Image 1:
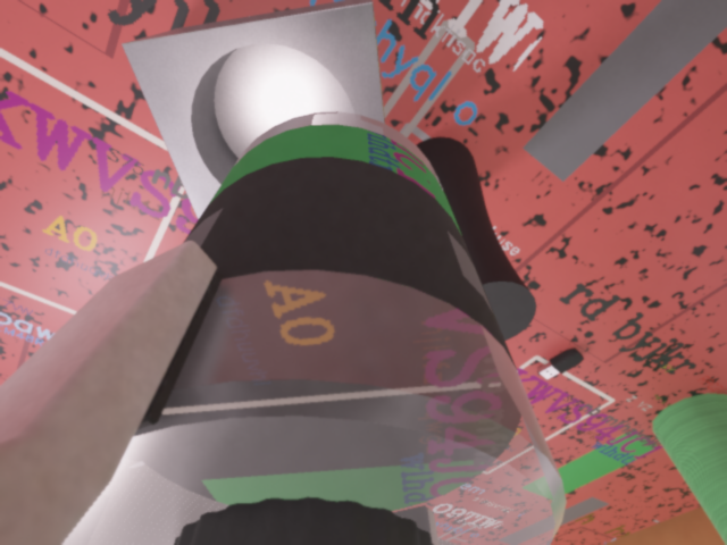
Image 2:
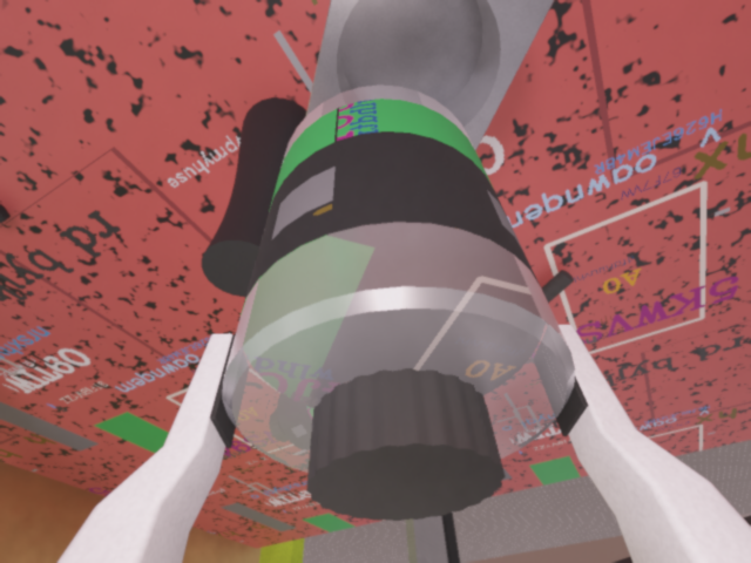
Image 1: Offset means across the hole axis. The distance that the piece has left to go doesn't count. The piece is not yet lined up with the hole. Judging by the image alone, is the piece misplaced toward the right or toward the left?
Toward the right
